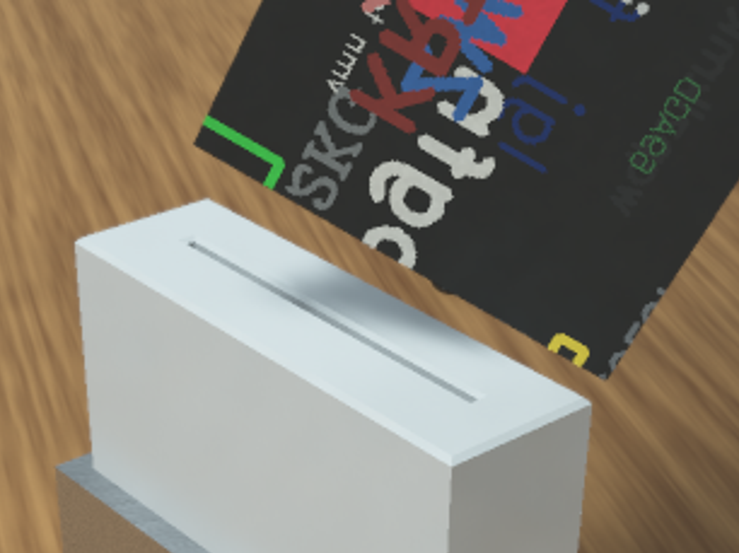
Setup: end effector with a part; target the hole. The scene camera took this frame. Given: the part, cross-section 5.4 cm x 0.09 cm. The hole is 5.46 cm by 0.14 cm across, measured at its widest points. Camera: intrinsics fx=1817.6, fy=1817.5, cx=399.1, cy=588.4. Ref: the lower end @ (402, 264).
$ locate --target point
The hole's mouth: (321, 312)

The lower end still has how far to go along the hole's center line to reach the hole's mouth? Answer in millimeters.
11.7 mm
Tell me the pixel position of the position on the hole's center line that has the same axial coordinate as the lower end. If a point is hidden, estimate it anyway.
(322, 223)
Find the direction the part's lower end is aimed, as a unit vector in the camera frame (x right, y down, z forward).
[-0.46, 0.73, 0.50]
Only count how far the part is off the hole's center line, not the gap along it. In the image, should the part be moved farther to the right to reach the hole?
No
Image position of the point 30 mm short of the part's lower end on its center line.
(534, 31)
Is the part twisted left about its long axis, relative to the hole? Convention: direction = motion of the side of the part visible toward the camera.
No
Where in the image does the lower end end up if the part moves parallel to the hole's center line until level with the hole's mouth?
(399, 355)
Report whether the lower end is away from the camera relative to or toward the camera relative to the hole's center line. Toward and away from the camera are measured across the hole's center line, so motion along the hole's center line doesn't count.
Toward
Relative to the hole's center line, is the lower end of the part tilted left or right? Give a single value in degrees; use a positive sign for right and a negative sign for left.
-26
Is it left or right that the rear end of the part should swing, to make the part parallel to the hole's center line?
Left
